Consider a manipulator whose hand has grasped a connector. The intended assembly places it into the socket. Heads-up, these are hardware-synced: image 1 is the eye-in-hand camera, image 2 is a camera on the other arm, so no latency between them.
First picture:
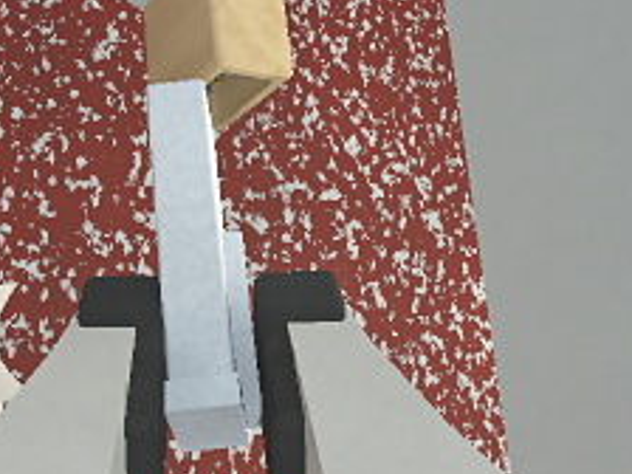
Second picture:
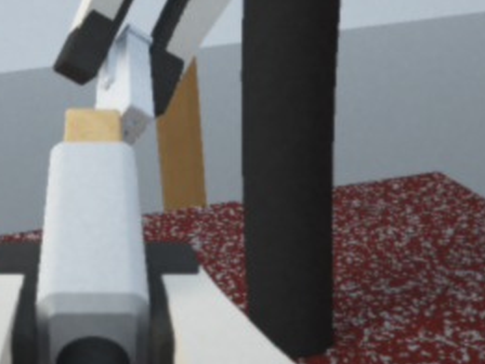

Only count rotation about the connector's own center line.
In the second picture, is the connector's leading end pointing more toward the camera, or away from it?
Toward
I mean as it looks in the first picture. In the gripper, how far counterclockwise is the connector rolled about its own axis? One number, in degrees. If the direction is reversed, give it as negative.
4
